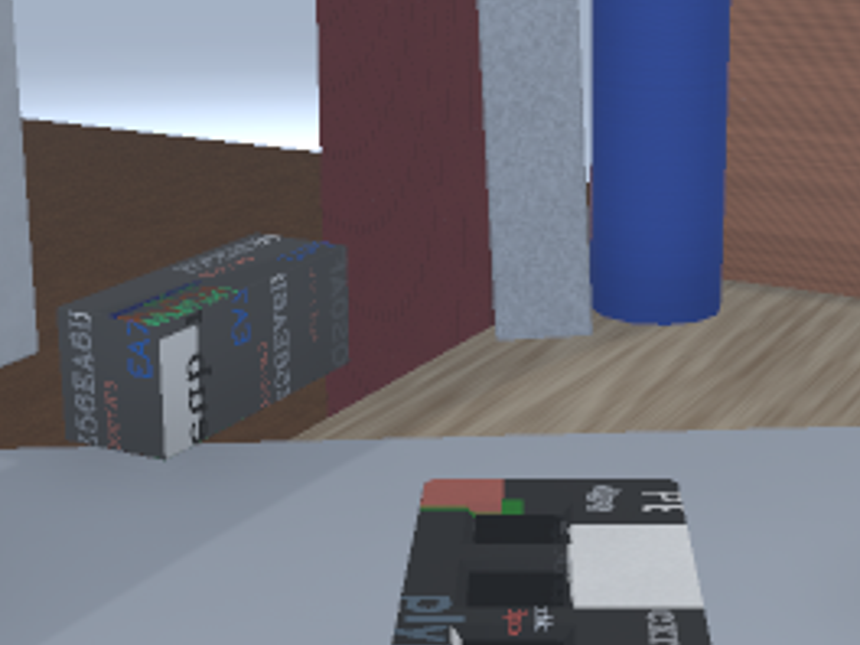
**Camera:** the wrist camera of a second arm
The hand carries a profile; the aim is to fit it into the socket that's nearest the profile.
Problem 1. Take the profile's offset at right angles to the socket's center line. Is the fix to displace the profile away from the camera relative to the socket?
No
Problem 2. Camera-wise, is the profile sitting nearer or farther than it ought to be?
farther
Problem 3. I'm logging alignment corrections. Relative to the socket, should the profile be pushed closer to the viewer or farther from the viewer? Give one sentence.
It should be pushed closer to the viewer.
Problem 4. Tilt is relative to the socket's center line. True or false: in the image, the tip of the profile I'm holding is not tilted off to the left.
True
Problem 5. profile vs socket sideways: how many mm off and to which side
3.0 mm, right
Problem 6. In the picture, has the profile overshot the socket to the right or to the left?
It has overshot to the right.
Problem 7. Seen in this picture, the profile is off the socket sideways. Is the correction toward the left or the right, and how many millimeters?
Toward the left, 3.0 mm
